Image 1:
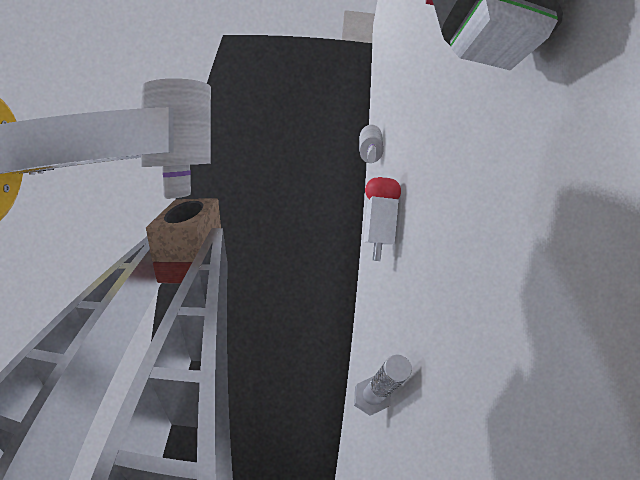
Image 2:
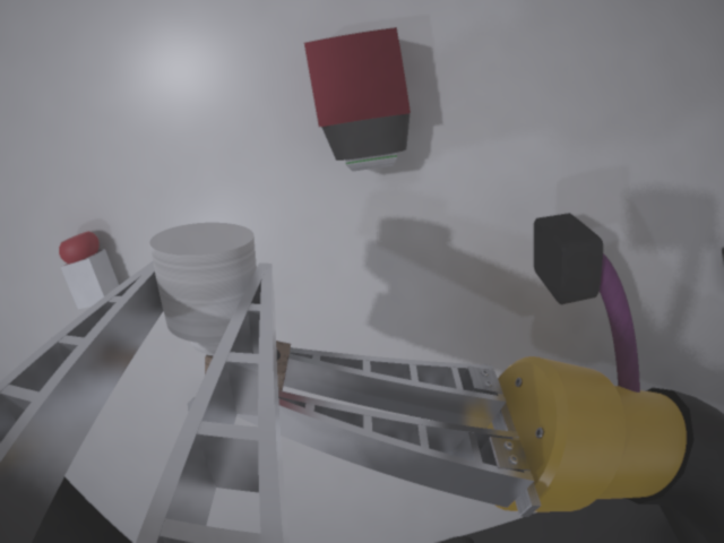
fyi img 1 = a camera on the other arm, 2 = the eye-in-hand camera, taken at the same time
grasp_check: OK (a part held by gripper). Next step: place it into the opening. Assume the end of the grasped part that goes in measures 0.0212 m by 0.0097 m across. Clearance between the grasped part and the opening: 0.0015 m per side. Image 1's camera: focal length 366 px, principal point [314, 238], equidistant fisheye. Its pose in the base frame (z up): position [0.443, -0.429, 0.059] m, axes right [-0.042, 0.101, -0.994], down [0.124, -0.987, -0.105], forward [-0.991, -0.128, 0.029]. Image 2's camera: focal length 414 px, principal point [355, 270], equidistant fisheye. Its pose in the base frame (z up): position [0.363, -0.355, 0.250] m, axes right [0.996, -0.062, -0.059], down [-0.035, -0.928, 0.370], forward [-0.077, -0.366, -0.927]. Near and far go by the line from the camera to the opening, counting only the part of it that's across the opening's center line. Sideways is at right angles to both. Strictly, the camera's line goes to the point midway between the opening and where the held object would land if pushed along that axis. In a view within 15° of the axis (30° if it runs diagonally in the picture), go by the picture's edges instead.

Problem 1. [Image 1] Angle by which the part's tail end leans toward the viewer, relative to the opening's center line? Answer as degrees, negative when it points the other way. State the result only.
-10
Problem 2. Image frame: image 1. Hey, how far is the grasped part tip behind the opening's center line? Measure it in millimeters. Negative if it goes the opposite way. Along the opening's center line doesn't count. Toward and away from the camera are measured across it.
13.1
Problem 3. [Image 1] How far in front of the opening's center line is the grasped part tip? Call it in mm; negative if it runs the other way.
-13.1
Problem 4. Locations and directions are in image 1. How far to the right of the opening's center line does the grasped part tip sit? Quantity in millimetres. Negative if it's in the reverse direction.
-1.8
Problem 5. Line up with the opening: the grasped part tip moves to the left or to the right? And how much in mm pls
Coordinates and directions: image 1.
1.8 mm right
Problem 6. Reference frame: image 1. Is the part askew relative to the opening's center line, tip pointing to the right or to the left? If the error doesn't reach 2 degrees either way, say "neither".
left
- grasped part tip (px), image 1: [177, 195]
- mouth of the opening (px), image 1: [184, 211]
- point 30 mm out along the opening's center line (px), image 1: [175, 135]
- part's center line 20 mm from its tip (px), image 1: [176, 148]
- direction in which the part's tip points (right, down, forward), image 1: [-0.01, 0.98, 0.22]
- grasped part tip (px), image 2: [218, 348]
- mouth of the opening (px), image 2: [249, 349]
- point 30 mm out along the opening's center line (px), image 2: [256, 287]
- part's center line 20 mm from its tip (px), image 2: [210, 304]
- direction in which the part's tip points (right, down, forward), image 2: [-0.03, 0.89, 0.45]
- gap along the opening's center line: 2.8 mm
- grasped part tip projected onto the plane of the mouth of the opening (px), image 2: [217, 353]
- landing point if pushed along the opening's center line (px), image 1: [178, 202]
